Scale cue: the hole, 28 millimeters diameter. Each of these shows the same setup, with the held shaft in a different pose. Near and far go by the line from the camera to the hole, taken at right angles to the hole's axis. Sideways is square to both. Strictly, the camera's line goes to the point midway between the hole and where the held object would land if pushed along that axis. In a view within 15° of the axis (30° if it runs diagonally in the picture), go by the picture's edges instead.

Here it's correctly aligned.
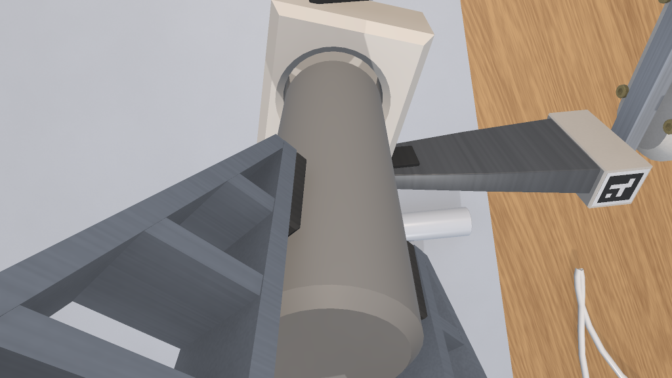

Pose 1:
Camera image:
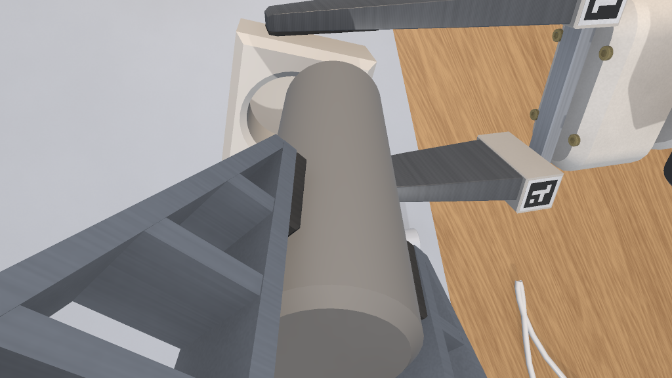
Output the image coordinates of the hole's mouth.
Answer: (291, 122)
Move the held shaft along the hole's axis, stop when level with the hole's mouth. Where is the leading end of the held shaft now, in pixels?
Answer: (328, 89)
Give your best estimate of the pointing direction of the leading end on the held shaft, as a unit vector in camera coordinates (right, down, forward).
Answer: [0.00, -0.63, 0.78]

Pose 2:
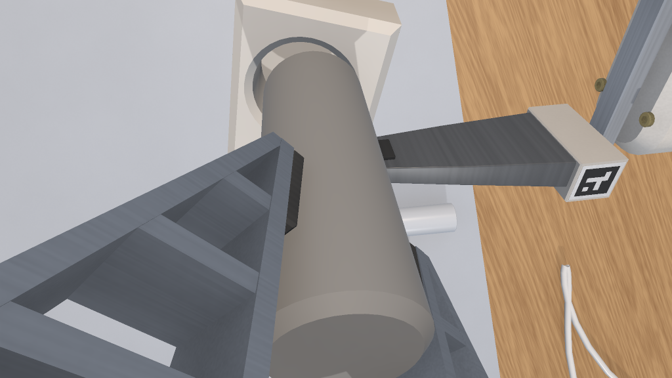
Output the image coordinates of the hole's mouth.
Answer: (302, 95)
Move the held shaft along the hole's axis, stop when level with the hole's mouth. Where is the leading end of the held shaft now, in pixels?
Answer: (312, 92)
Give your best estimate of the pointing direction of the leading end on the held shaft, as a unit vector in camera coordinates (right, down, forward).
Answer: [-0.10, -0.66, 0.74]

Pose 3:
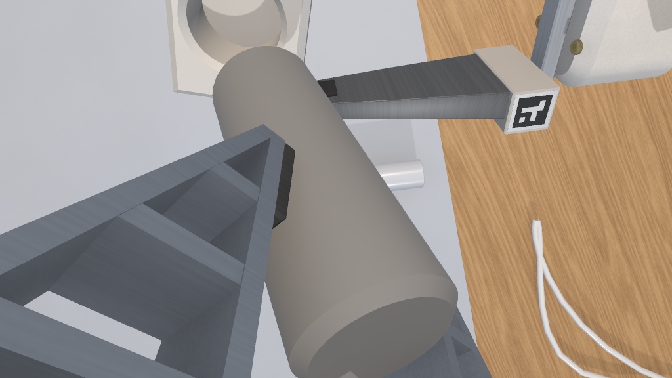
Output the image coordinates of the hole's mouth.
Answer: (232, 24)
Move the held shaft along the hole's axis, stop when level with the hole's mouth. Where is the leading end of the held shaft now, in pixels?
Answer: (274, 55)
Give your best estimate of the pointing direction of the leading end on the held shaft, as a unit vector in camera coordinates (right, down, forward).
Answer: [-0.35, -0.64, 0.68]

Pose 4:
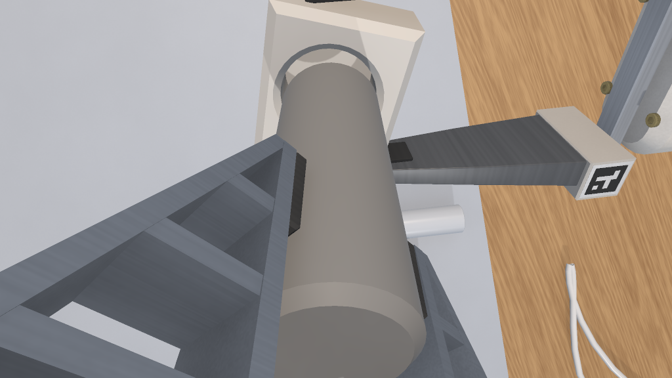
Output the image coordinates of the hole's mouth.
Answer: (328, 99)
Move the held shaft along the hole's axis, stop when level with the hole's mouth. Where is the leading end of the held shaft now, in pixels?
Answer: (330, 98)
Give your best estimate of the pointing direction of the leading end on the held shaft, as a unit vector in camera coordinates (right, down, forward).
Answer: [-0.02, -0.62, 0.79]

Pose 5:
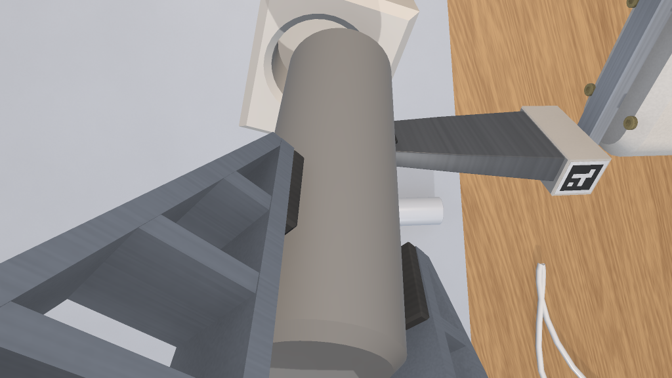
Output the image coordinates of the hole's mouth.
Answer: (319, 71)
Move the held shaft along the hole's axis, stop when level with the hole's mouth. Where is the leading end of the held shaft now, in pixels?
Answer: (339, 55)
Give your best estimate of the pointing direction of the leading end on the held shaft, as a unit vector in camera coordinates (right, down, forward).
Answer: [0.05, -0.77, 0.64]

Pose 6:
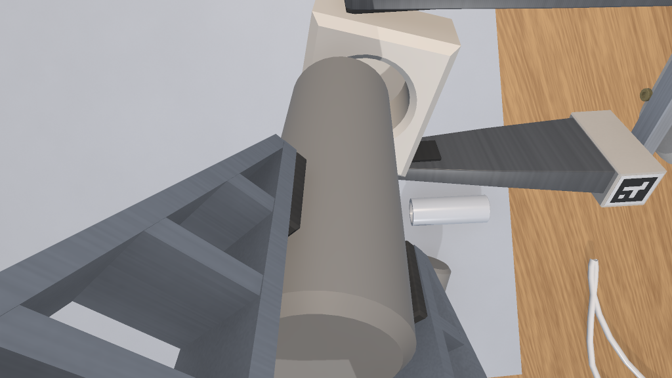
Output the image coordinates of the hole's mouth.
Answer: (363, 104)
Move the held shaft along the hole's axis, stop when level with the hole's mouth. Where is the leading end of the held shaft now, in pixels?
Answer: (342, 82)
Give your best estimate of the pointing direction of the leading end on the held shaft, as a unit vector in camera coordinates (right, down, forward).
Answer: [0.04, -0.65, 0.76]

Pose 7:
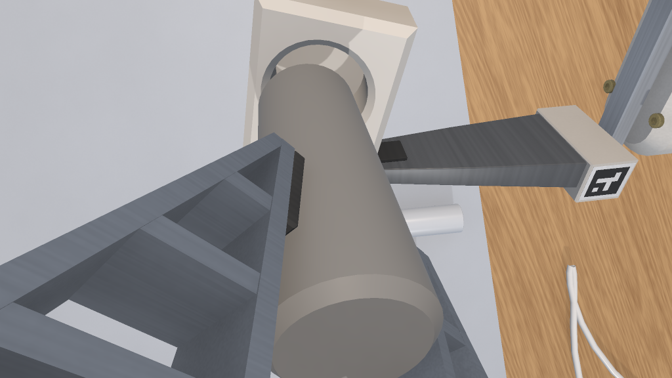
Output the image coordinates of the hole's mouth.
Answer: (318, 97)
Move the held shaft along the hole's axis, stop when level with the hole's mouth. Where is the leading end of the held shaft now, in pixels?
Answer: (306, 103)
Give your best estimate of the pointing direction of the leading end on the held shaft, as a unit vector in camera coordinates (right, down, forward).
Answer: [-0.14, -0.60, 0.79]
